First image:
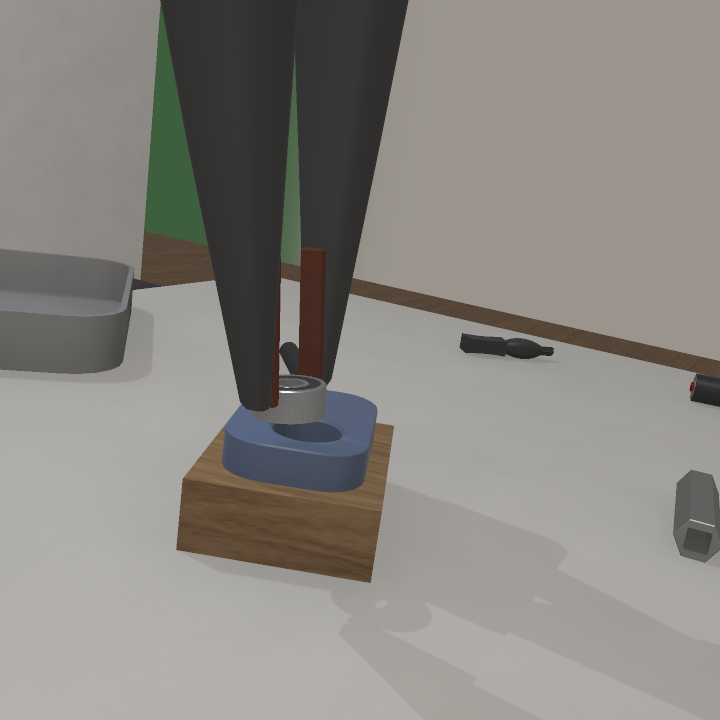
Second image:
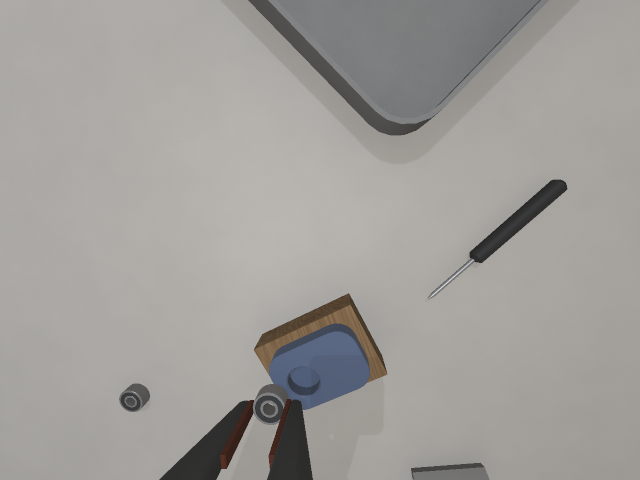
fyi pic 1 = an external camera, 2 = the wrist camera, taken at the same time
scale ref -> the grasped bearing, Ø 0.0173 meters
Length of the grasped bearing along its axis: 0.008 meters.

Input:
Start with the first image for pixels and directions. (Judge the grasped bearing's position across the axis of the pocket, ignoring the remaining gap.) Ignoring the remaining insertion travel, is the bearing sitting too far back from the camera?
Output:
No.
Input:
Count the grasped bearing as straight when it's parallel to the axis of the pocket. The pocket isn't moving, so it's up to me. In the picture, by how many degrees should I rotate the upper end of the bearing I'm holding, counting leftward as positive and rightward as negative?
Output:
-6°
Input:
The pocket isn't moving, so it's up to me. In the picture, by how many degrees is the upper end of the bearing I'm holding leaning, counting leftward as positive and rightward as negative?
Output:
6°
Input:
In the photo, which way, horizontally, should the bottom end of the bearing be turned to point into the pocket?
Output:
Left
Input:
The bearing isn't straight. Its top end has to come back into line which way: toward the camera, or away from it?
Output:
toward
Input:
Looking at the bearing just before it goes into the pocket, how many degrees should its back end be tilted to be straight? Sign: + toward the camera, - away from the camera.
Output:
+3°
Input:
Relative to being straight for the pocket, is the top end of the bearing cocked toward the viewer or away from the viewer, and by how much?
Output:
Away from the viewer, 3°
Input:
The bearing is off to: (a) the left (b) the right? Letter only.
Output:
a
